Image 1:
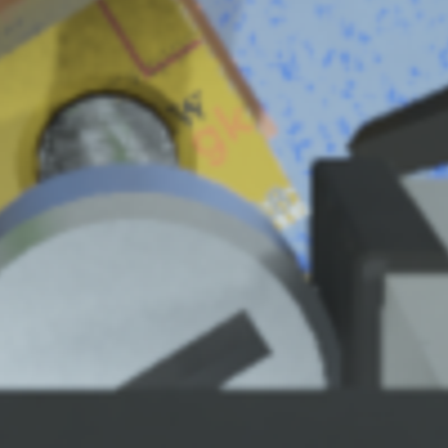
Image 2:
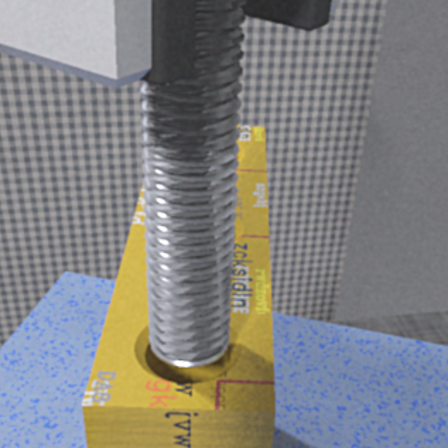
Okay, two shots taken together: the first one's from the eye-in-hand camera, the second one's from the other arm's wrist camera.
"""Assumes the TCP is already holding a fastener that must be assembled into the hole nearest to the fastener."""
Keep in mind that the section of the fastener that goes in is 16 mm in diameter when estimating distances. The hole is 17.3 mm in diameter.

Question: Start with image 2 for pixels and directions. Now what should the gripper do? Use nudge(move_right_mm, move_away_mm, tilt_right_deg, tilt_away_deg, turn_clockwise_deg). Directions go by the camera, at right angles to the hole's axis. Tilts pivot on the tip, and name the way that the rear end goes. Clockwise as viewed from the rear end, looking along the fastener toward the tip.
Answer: nudge(-0.2, 0.2, 0, 0, 0)
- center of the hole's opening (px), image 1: [107, 163]
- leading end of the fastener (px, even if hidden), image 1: [107, 163]
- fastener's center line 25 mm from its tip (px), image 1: [112, 209]
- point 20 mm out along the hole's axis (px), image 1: [111, 199]
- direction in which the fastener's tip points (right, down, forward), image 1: [-0.03, -0.14, 0.99]
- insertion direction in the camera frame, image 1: [-0.04, -0.14, 0.99]
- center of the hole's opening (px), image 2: [188, 346]
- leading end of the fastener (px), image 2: [189, 342]
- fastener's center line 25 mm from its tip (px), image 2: [190, 235]
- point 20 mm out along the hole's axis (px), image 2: [188, 263]
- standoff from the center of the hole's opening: 1.2 mm
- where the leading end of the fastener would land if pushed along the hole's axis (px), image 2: [189, 347]
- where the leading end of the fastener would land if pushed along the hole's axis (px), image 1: [107, 161]
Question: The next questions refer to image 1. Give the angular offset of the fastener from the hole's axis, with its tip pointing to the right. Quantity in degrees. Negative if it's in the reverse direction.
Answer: 0
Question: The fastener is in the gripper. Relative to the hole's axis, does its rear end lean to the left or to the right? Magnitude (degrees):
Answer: 0 deg
